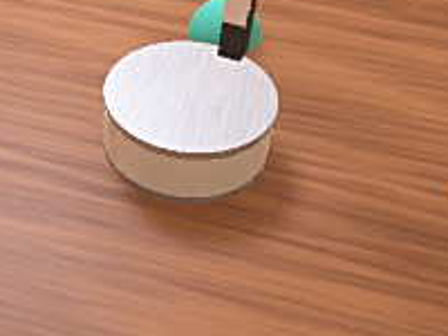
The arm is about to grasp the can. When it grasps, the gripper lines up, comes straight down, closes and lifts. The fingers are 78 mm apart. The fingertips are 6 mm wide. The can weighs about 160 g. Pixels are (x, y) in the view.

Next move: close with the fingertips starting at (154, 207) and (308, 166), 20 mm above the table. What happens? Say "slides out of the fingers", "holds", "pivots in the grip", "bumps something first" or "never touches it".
never touches it
